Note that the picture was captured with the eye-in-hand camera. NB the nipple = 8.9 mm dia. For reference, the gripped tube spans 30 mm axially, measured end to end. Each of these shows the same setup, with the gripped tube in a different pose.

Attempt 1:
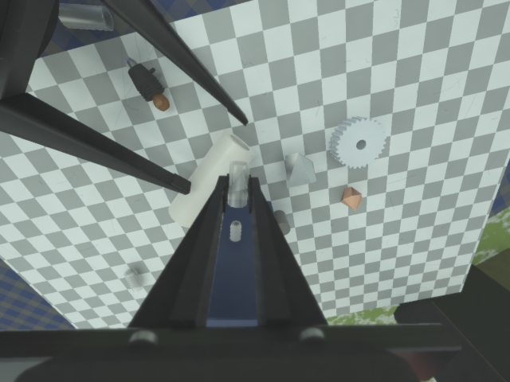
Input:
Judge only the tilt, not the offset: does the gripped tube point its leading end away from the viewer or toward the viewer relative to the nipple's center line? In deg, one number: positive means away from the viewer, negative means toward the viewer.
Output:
-2
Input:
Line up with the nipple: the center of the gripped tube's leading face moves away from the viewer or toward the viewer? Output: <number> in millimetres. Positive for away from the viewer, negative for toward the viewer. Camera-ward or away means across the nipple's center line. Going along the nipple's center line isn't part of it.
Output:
3.7
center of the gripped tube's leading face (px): (237, 203)

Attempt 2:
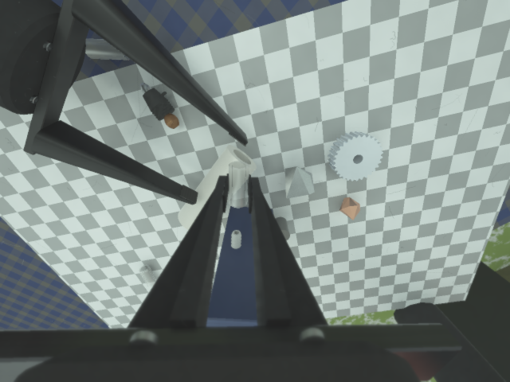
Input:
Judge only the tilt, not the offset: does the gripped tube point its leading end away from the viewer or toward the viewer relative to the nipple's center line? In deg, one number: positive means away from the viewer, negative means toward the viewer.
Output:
5
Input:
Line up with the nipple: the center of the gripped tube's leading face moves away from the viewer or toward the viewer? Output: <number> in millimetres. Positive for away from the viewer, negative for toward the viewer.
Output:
10.8
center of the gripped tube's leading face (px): (237, 202)

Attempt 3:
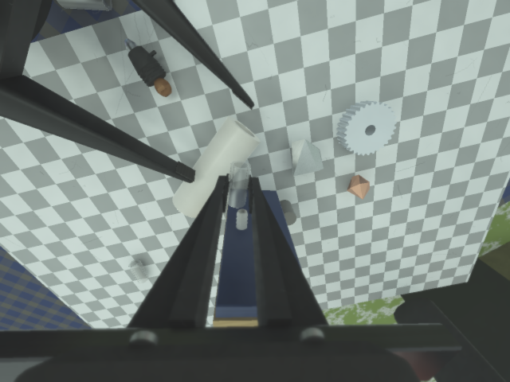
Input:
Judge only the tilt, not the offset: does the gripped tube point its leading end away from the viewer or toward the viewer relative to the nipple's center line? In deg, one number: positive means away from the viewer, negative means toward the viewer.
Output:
3
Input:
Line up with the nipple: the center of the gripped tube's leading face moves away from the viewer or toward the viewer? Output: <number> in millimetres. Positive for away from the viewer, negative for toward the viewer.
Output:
2.2
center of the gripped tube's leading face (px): (236, 202)

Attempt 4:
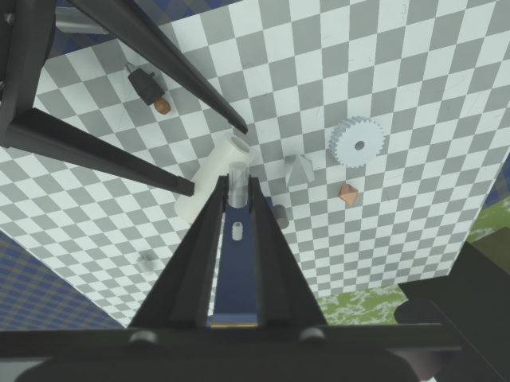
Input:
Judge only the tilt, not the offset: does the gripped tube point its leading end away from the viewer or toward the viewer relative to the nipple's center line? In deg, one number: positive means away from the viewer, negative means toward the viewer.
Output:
0
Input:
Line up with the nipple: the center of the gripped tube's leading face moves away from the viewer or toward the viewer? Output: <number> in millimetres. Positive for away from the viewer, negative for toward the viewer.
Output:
8.1
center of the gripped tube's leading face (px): (237, 202)

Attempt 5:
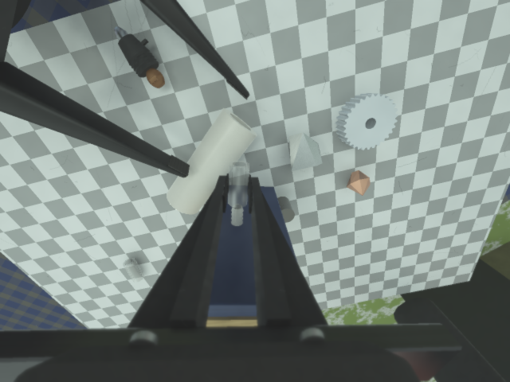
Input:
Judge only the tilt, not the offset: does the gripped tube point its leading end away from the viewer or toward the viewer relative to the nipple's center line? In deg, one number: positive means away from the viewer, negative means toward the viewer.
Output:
0
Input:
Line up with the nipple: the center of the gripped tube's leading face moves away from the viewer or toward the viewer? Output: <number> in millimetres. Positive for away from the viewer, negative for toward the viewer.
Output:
0.0
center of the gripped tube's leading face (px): (237, 203)

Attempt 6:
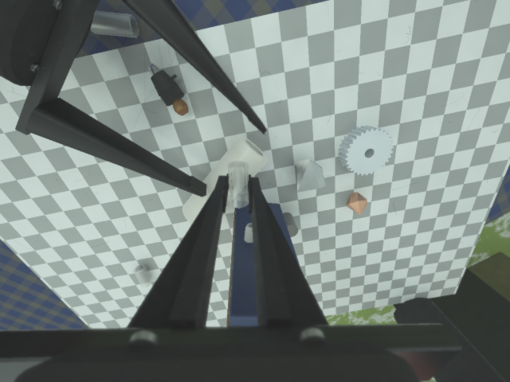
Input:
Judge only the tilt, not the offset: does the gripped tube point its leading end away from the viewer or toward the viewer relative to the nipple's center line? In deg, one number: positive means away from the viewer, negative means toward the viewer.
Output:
4
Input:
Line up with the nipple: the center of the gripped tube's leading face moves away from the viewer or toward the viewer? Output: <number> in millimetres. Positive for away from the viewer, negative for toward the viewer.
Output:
7.9
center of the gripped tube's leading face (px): (239, 202)
